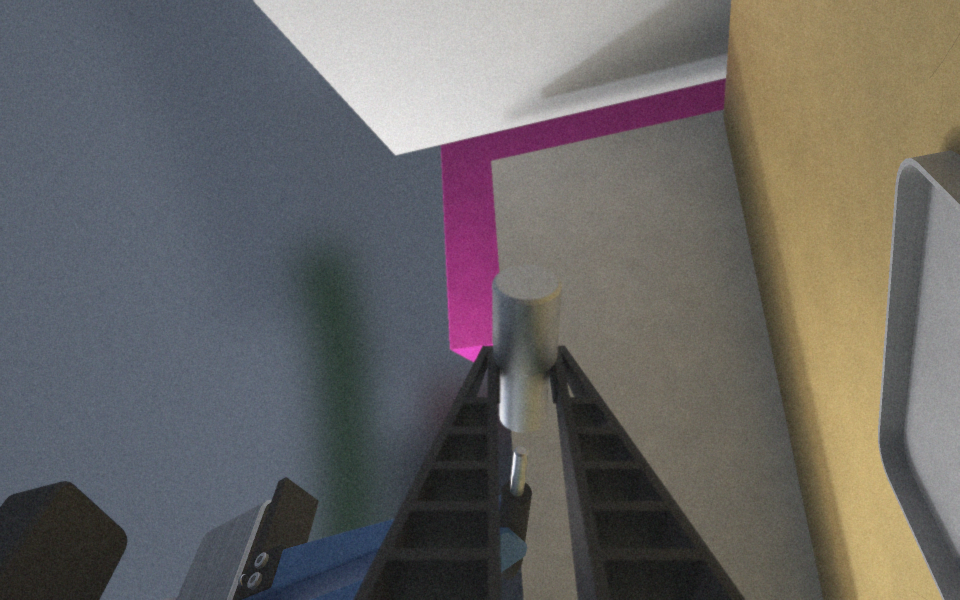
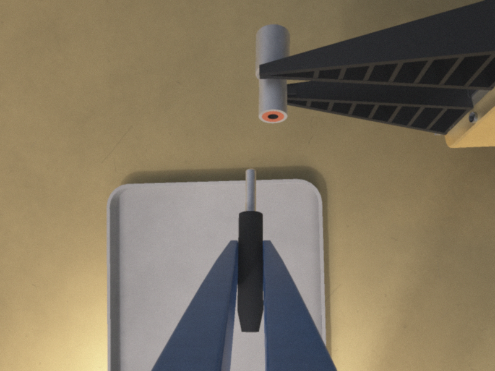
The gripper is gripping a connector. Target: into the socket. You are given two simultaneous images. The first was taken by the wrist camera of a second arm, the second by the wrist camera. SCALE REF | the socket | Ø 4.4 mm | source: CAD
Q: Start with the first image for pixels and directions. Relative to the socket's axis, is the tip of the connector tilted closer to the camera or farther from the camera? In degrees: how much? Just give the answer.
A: farther, 1°
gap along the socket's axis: 23 mm
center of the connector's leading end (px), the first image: (521, 450)
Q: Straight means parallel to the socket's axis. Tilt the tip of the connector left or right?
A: Left
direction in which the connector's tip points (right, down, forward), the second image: [0.01, -0.93, 0.36]
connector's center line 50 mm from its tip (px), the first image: (509, 555)
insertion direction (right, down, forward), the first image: [-0.01, -0.81, -0.58]
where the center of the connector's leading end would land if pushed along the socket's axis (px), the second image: (251, 116)
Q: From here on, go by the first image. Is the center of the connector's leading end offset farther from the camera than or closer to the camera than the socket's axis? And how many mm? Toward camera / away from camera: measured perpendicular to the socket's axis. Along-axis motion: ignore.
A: farther, 8 mm
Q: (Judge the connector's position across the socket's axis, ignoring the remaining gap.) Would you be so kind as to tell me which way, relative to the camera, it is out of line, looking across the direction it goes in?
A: Away from the camera
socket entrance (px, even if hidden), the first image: (523, 415)
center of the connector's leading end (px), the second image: (250, 169)
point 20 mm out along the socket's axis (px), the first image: (521, 468)
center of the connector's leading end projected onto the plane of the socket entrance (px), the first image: (523, 390)
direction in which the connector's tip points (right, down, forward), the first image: [0.05, -0.82, -0.57]
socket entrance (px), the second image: (272, 116)
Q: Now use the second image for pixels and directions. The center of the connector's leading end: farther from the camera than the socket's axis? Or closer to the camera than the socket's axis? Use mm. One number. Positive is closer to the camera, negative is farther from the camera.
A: 0
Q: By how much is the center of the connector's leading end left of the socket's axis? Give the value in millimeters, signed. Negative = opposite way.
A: +8
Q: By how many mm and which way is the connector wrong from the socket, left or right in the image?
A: 8 mm left
